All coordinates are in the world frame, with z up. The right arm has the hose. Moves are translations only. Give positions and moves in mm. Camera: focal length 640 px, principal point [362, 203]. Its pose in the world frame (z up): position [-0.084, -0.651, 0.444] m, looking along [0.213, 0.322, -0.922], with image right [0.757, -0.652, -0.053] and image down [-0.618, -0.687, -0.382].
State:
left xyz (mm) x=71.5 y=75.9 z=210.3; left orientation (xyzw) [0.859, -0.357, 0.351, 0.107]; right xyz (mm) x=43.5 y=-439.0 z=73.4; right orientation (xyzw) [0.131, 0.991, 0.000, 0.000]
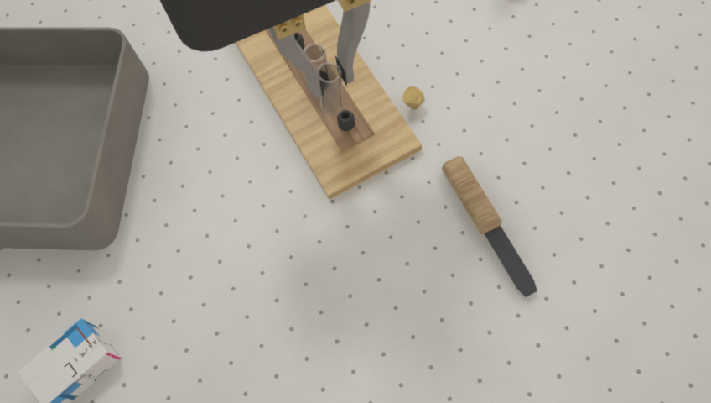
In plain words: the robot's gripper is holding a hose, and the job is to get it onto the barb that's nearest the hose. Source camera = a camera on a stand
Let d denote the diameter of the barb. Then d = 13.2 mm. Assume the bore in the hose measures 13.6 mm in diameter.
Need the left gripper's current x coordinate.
71.5 mm
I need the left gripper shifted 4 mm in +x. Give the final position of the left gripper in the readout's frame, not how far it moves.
x=75.5 y=75.9 z=210.3
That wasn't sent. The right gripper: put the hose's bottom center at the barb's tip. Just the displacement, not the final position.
x=8.0 y=-2.8 z=-20.1
